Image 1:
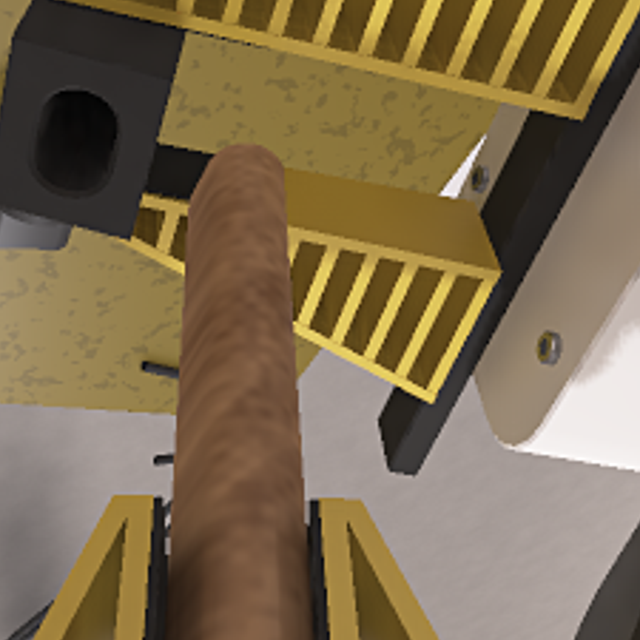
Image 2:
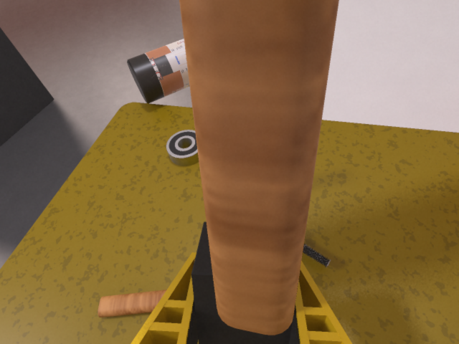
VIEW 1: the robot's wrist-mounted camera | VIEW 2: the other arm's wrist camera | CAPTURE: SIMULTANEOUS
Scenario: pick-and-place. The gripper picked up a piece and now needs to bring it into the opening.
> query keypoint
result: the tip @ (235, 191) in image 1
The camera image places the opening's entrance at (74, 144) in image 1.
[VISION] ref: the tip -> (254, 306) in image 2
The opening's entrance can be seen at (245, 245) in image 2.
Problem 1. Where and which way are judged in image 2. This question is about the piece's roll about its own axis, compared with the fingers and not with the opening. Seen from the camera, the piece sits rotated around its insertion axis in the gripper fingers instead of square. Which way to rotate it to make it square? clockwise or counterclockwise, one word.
counterclockwise
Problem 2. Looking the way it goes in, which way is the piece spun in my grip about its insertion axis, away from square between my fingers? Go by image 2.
Clockwise
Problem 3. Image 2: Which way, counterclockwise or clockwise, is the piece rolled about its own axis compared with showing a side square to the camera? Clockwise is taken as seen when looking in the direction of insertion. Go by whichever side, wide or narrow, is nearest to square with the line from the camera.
Clockwise
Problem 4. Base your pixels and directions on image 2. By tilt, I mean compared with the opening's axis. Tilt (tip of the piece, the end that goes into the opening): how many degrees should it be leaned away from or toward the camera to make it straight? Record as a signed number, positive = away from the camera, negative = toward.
-5°
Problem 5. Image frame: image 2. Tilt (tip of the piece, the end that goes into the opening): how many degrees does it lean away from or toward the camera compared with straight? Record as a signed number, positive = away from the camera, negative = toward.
5°
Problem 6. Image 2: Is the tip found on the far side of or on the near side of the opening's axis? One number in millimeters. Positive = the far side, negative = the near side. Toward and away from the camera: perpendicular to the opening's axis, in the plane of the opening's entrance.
-21.8
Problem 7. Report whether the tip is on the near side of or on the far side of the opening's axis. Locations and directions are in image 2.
Near side
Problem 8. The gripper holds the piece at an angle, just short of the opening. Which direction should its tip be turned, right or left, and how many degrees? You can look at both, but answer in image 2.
Left, 2 degrees
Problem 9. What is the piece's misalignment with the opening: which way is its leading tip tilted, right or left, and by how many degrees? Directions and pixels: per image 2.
Right, 2 degrees
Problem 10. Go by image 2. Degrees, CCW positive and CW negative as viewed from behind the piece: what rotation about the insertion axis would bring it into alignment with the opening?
10°
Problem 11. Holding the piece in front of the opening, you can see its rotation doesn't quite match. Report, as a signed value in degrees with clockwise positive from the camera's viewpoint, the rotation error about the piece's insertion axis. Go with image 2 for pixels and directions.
+10 degrees
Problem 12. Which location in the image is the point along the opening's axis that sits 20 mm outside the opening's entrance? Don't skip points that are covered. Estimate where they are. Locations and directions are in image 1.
(39, 232)
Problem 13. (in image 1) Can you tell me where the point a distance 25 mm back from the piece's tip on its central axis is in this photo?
(235, 326)
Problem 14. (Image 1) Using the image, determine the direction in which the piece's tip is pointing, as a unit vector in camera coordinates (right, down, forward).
[0.05, -0.59, 0.81]
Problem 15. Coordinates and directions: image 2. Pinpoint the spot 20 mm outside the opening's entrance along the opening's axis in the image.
(246, 183)
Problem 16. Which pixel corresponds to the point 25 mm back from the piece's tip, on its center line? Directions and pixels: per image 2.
(255, 212)
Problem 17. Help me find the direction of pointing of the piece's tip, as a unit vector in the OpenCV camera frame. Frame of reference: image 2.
[0.05, 0.84, 0.54]
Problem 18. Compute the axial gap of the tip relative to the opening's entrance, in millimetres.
4.1
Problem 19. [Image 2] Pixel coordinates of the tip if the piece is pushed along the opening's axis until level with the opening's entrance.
(253, 319)
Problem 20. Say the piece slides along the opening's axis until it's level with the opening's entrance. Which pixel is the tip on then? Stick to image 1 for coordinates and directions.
(238, 174)
